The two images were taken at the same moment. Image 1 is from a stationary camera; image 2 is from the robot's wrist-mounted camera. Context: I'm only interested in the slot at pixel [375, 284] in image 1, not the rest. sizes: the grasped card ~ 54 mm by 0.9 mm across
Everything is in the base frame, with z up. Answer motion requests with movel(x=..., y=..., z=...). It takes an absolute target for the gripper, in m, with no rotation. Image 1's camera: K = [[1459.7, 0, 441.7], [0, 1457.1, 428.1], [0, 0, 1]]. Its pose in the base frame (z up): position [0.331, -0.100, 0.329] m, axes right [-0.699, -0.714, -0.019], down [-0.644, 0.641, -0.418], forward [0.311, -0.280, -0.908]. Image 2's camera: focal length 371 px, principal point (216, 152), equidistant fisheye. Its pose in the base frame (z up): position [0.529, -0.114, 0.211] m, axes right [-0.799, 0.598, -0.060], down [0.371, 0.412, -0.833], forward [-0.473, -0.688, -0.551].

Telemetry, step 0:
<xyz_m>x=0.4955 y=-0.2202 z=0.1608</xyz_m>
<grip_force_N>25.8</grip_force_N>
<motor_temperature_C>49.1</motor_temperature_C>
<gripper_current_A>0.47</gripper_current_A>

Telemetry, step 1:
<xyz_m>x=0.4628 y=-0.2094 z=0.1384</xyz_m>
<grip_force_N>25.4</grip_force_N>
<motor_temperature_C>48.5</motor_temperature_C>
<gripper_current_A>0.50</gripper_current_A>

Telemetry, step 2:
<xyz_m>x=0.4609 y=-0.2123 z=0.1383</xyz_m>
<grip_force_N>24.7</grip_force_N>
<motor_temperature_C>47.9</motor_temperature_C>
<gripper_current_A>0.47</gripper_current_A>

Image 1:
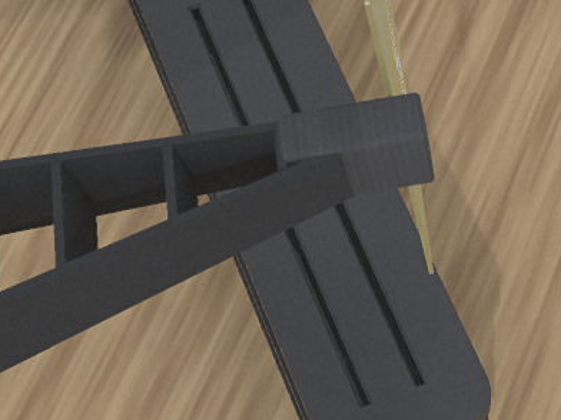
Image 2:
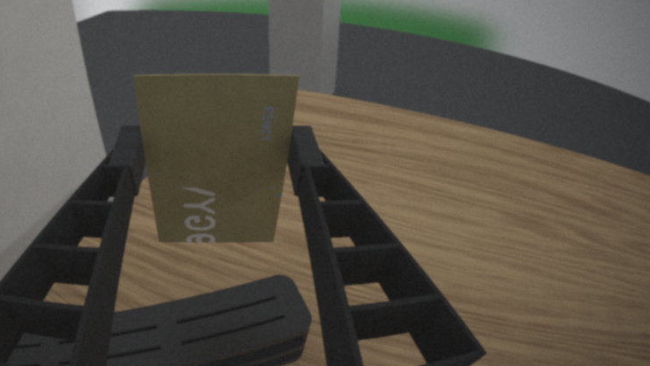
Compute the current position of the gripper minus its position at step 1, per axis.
x=-0.0019 y=-0.0029 z=-0.0001
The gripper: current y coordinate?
-0.2123 m
